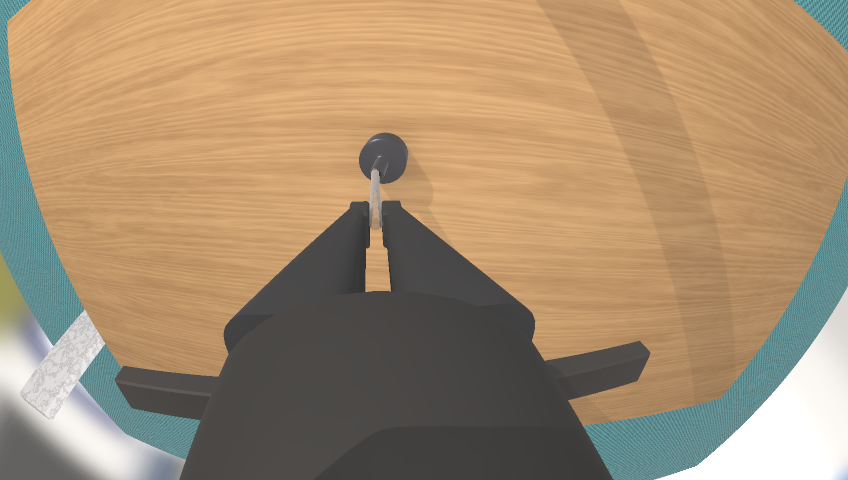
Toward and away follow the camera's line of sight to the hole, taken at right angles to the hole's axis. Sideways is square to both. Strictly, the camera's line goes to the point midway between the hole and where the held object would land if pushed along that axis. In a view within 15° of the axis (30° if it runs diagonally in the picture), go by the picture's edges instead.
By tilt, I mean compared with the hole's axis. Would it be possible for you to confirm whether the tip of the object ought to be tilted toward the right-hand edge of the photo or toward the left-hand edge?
It ought to be tilted toward the right-hand edge.
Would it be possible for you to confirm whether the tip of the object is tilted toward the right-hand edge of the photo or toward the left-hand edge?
It is tilted toward the left-hand edge.
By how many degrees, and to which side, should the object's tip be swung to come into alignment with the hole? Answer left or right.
5 degrees, right
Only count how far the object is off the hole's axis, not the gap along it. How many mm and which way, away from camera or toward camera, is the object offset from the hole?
6.5 mm toward the camera.
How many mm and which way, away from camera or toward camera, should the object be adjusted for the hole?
6.5 mm away from the camera.
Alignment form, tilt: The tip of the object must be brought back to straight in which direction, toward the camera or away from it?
The tip must be brought back 11° toward the camera.
